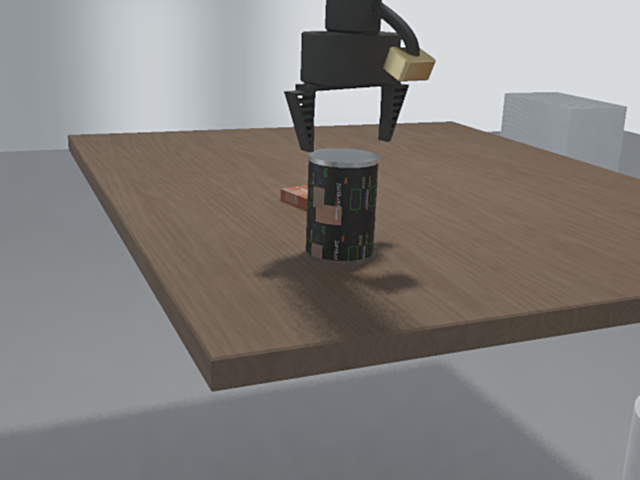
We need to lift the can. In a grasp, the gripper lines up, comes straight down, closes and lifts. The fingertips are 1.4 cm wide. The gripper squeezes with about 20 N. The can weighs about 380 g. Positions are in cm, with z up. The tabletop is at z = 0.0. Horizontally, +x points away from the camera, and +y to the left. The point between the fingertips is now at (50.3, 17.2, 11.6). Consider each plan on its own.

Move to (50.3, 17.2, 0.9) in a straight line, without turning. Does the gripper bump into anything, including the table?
Yes

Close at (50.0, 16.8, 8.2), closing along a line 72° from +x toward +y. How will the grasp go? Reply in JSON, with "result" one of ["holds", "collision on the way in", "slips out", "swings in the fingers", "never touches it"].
{"result": "holds"}

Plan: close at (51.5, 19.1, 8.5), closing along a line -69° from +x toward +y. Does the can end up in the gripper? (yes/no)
no

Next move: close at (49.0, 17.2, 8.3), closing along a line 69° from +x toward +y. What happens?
It's held firmly, and lifts cleanly.

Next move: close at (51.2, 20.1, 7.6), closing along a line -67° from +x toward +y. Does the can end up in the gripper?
No.

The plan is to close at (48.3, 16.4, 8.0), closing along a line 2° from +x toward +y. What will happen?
It's held firmly, and lifts cleanly.
